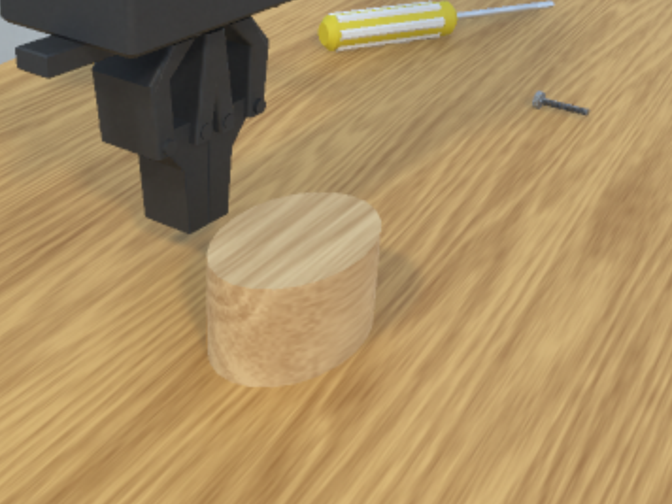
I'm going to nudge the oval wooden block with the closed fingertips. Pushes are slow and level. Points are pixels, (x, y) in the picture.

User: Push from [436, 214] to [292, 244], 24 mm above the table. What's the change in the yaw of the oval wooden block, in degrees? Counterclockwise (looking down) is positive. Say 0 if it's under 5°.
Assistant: 28
